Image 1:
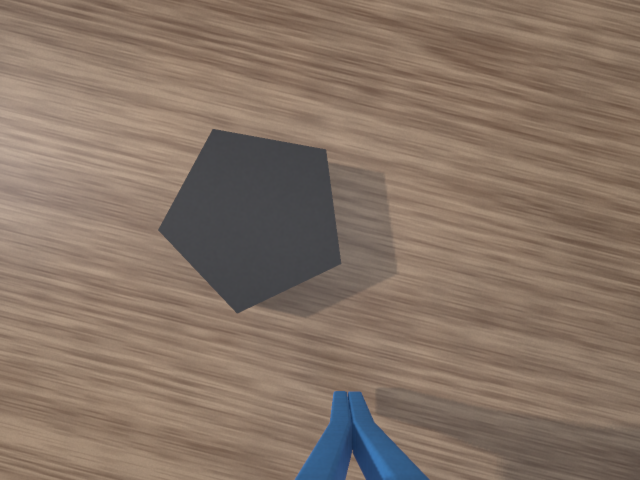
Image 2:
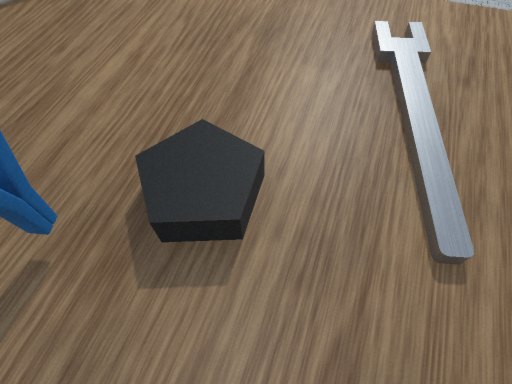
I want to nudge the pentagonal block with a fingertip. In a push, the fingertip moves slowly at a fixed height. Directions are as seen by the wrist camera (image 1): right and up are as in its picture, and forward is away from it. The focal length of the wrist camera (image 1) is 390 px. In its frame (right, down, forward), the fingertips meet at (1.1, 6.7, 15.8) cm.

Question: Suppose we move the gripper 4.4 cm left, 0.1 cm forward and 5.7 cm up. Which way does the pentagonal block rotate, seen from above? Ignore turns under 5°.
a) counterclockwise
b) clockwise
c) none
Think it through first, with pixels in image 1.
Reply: The push goes from (347, 406) to (240, 265).
In image 1, it goes mostly up.
The center of mass is at (259, 218).
The push's line passes left of the center of mass.
Pushing up, left of the center of mass, turns it clockwise.
Answer: b
